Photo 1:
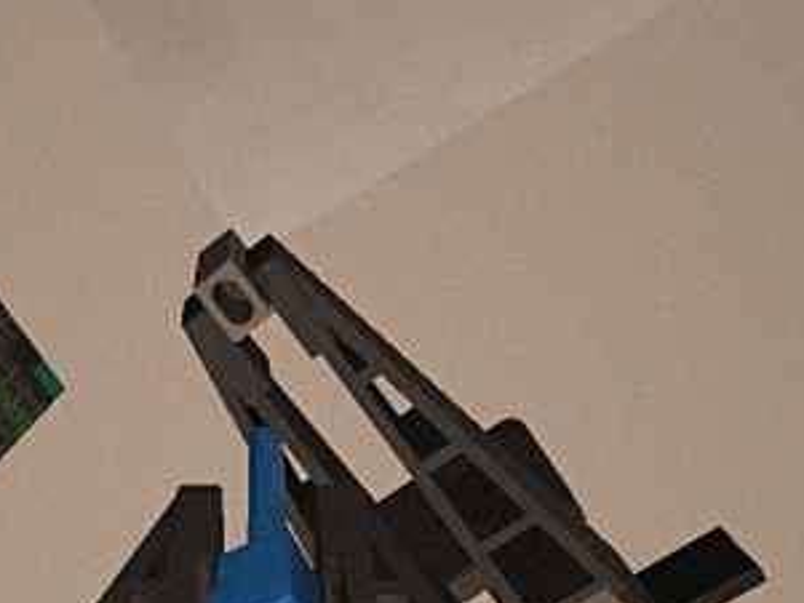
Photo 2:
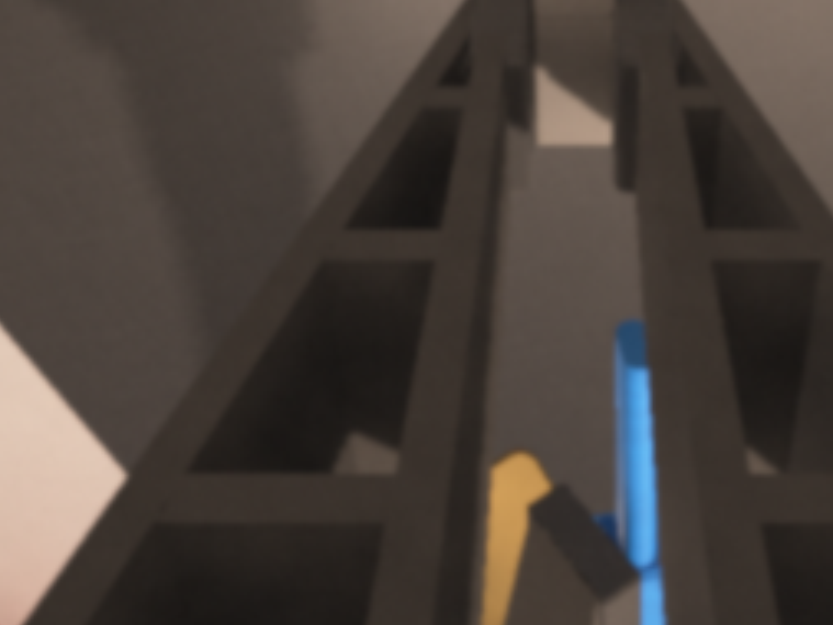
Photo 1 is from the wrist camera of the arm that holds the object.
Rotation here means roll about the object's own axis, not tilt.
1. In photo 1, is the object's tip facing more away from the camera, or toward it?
away

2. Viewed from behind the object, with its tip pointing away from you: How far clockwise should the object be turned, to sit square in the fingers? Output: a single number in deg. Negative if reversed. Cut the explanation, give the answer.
27

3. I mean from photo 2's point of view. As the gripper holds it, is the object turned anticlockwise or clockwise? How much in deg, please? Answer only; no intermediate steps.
clockwise, 27 degrees

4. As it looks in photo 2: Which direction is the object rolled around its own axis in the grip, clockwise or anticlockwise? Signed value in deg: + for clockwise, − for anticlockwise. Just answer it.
27
